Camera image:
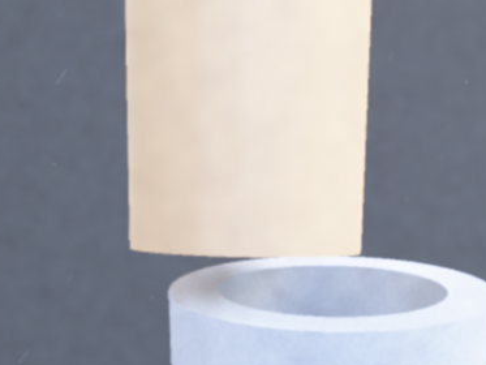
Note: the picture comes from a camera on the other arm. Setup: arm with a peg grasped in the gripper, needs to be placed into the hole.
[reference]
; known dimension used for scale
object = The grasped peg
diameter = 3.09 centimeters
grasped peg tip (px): (245, 249)
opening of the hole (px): (332, 288)
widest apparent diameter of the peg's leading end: 230 px
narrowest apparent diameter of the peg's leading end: 13 px
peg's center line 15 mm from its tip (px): (247, 132)
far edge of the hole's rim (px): (328, 265)
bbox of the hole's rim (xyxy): [218, 265, 447, 317]
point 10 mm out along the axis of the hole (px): (334, 214)
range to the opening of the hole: 13.8 cm
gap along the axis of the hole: 5.2 mm
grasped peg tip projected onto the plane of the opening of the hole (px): (246, 288)
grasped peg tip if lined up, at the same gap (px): (333, 250)
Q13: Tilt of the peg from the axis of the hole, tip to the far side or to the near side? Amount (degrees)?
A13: 8° to the near side
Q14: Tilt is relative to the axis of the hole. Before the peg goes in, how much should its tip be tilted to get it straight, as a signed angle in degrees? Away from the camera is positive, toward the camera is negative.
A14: +8°
